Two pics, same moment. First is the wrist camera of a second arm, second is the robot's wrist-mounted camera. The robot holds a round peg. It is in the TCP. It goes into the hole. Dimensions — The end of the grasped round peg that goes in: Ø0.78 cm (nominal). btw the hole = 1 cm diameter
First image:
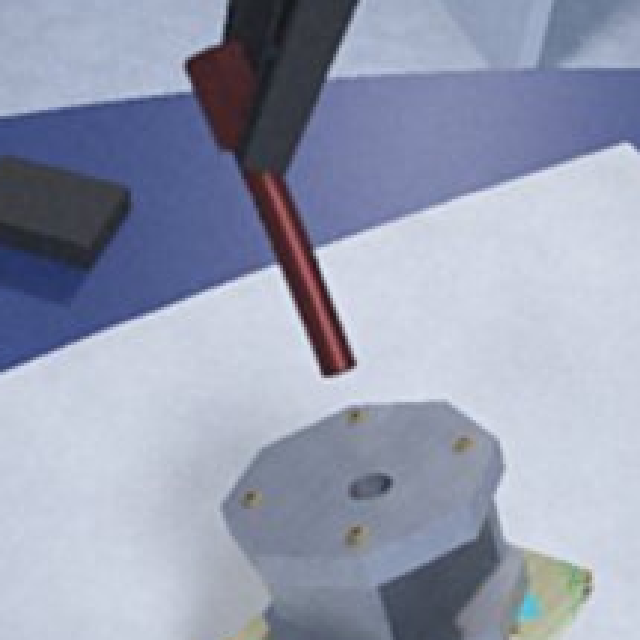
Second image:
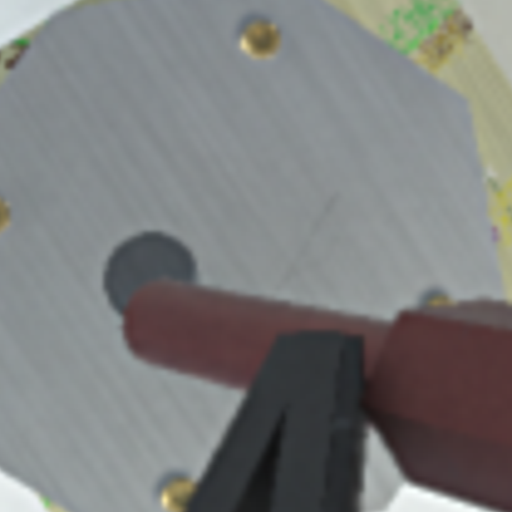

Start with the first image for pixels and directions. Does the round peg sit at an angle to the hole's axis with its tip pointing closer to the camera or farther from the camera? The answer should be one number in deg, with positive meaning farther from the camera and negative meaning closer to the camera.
-19
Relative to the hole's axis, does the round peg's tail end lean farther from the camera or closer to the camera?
Farther
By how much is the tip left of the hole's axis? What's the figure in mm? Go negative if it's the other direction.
-1
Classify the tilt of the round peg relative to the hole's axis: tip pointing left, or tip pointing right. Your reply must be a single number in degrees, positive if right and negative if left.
2
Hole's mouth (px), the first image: (370, 486)
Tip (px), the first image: (340, 373)
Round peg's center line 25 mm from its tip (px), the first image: (295, 257)
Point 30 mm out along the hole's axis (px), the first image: (331, 365)
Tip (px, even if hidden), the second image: (159, 321)
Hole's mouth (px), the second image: (151, 278)
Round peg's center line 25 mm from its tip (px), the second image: (281, 350)
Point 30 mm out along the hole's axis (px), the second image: (168, 310)
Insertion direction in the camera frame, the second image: [-0.24, 0.03, 0.97]
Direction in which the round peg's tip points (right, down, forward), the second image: [-0.54, 0.04, 0.84]
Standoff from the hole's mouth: 28 mm
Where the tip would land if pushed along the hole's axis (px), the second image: (145, 290)
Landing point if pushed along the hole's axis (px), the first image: (376, 486)
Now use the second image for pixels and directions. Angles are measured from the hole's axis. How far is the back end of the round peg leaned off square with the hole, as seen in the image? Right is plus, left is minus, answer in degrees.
19°
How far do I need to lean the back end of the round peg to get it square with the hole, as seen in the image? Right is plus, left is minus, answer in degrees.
-19°
